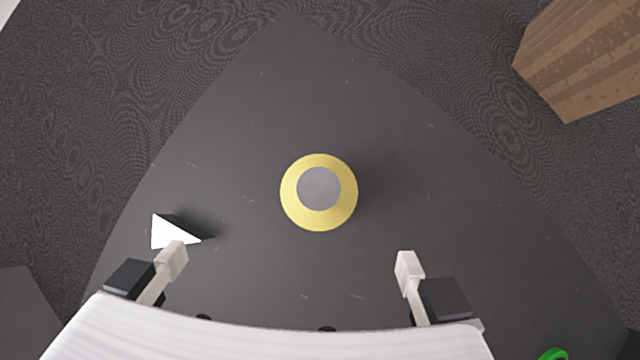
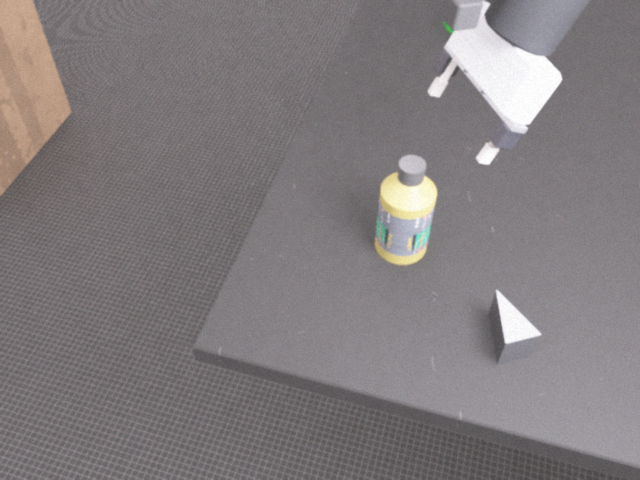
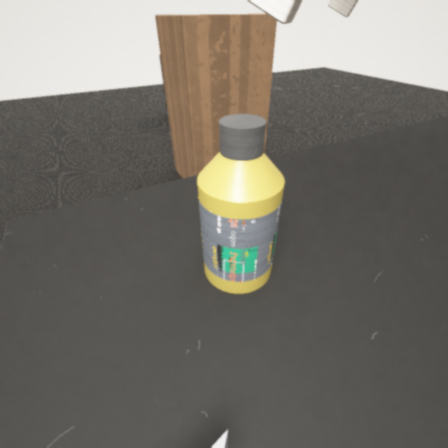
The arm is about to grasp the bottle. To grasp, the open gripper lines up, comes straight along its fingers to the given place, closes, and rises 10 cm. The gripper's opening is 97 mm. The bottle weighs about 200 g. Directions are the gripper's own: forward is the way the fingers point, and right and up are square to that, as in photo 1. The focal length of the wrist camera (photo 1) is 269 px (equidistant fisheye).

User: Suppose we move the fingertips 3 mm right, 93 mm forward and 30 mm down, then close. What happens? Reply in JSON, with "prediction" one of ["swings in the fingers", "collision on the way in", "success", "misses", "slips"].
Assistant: {"prediction": "slips"}

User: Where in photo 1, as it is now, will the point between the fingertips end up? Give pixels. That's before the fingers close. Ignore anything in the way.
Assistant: (306, 220)

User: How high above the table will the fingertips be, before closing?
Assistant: 81 mm
